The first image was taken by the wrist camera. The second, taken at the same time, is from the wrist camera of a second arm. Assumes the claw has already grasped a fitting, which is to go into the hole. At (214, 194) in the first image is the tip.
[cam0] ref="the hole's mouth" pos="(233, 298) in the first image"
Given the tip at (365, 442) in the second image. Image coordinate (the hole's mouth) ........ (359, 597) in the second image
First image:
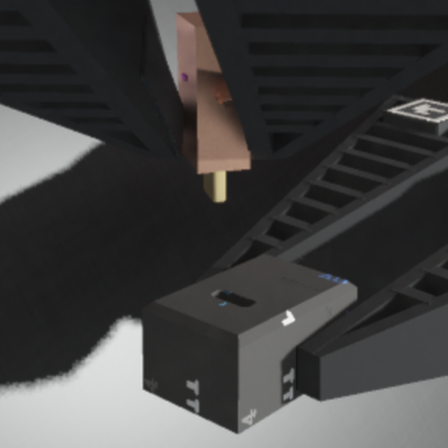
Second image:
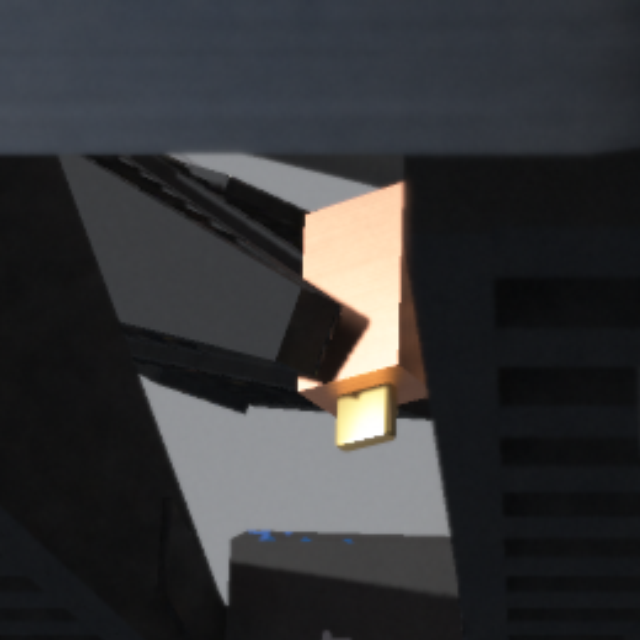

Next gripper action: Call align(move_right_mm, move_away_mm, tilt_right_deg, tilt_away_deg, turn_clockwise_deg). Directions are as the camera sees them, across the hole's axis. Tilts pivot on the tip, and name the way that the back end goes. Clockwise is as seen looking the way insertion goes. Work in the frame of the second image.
align(-0.2, -4.7, 0, -2, -33)

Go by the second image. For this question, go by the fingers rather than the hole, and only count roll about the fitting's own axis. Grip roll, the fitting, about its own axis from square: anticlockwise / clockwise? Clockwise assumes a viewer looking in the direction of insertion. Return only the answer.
anticlockwise

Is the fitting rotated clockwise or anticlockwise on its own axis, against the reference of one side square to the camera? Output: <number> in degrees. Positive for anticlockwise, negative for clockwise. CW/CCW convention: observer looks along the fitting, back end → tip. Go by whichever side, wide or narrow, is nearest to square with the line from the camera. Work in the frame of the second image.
-35
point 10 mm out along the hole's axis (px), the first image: (233, 241)
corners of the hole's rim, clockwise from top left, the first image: (209, 294), (221, 289), (258, 302), (245, 308)
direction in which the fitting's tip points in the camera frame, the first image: [-0.01, 0.96, 0.28]
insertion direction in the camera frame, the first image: [-0.03, 0.96, 0.26]
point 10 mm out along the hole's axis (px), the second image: (362, 506)
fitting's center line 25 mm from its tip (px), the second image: (372, 239)
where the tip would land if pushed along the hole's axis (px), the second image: (360, 611)
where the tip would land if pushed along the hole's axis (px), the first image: (214, 307)

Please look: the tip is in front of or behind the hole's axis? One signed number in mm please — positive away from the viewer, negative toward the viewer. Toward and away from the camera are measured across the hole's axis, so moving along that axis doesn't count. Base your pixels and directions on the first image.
-3.5
